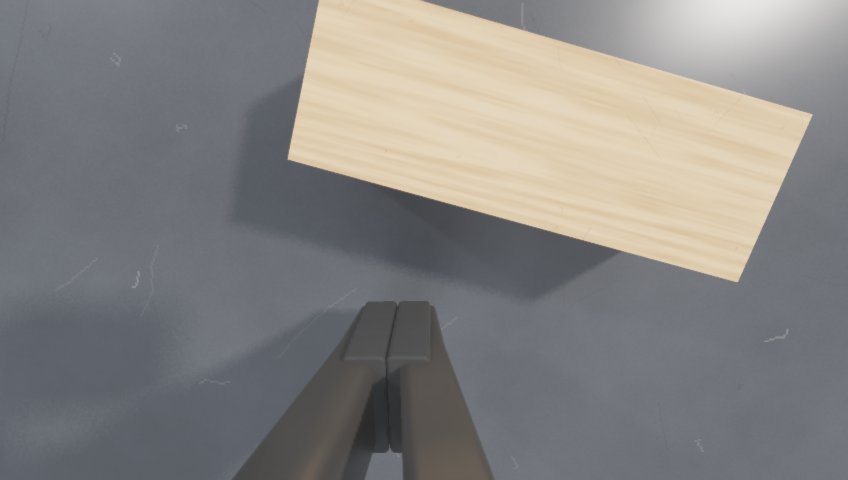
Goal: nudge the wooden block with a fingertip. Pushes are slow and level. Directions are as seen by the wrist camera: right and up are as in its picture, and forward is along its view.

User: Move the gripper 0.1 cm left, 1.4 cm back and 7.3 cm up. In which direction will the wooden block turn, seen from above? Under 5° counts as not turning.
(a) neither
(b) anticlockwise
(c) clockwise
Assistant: c
